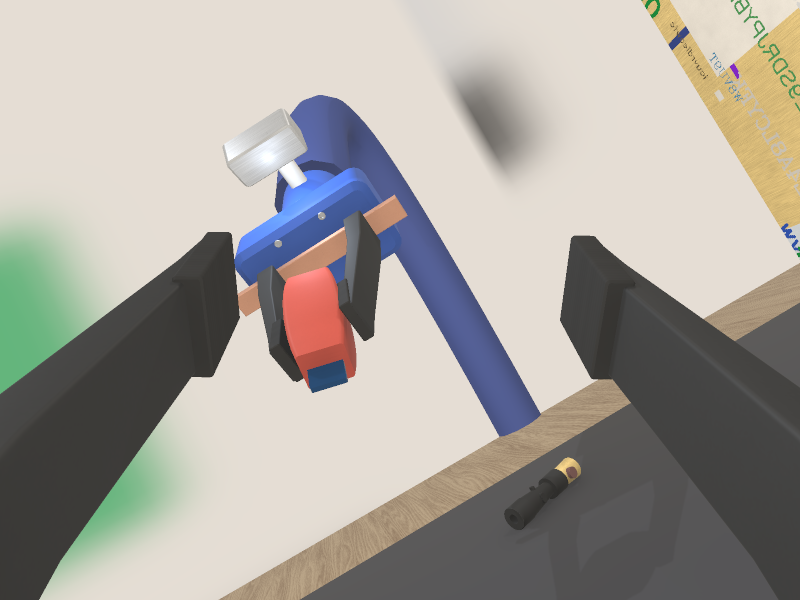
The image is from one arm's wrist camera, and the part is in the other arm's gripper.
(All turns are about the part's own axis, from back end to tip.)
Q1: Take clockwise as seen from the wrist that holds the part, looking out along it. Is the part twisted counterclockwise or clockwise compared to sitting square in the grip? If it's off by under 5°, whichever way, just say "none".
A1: Counterclockwise
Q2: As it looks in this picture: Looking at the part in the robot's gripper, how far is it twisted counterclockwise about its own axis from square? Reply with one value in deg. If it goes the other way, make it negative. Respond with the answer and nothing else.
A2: -16
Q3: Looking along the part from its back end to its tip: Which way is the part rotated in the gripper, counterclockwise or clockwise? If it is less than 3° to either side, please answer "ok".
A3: Counterclockwise
